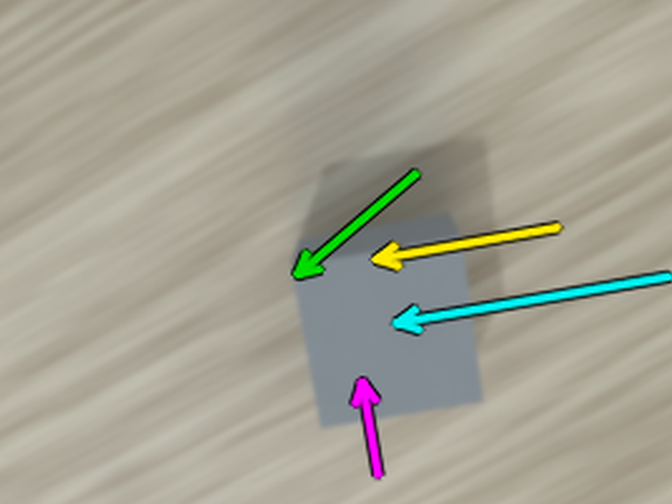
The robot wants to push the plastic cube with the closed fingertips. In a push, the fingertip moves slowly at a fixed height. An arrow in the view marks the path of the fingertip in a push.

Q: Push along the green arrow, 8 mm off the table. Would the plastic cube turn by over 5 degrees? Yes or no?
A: Yes
